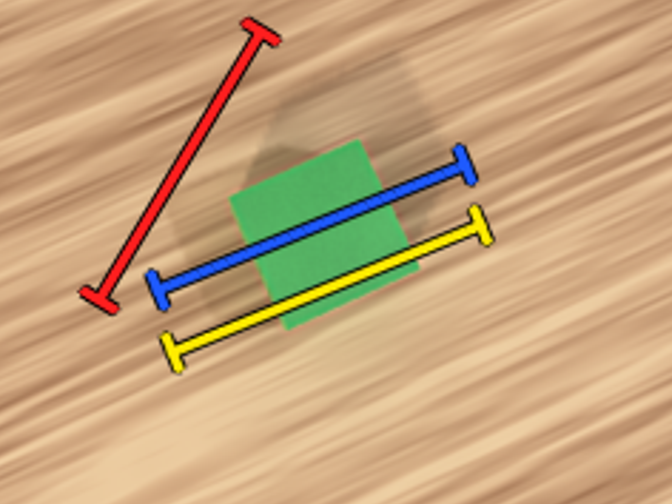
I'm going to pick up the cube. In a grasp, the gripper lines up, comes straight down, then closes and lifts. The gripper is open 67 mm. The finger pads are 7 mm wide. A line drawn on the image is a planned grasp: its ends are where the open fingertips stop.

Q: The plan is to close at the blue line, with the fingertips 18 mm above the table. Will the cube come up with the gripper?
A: Yes
